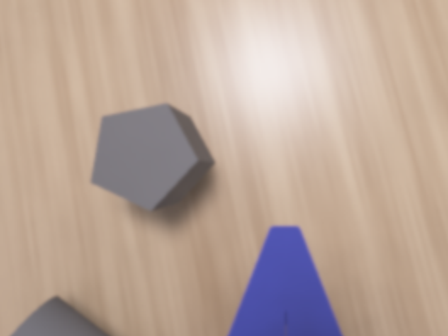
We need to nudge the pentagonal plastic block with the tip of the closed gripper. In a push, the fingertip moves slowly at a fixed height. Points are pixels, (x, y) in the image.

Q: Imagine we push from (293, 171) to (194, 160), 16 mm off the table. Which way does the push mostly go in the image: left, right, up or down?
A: left

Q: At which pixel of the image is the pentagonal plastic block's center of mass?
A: (157, 156)

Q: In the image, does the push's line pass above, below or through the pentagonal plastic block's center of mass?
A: Through it

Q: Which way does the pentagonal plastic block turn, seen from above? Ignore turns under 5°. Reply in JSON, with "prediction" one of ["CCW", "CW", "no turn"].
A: {"prediction": "no turn"}
